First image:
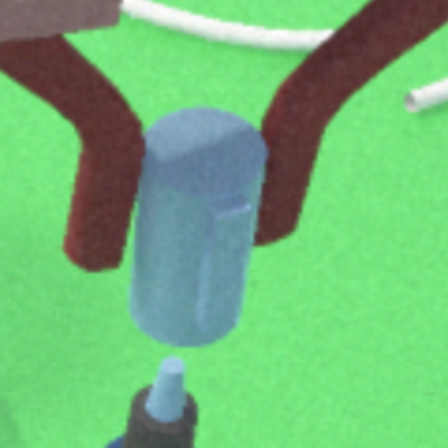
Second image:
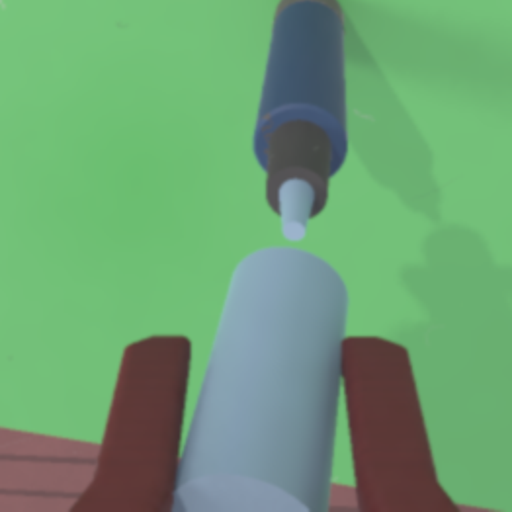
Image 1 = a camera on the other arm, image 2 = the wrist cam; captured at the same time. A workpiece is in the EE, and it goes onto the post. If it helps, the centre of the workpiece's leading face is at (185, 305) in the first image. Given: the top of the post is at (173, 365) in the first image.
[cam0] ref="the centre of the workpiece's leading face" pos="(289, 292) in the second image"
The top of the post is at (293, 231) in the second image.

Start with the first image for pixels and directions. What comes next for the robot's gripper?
Tilt the workpiece's tail end 3° right and 6° away from the camera, pivoting on its leading end. Then guide it straight on.
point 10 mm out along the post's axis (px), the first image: (183, 313)
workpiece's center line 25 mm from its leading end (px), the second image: (252, 489)
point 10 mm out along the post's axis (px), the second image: (290, 281)
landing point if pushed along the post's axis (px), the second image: (293, 232)
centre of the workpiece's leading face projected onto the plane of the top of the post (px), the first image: (173, 366)

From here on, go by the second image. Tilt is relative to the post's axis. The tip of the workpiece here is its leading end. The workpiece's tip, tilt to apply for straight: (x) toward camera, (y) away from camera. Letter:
y

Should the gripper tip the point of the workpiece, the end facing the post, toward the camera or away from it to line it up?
Away from it
